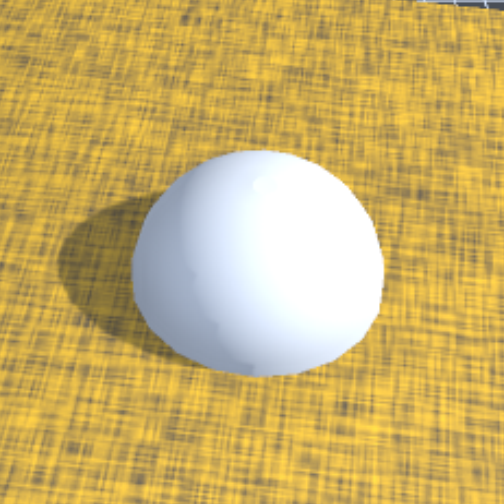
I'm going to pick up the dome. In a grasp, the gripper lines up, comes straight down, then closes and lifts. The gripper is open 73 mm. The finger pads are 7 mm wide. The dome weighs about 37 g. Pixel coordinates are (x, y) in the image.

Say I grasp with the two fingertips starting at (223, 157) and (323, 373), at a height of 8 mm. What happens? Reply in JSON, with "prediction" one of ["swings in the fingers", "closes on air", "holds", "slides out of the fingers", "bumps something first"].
{"prediction": "holds"}
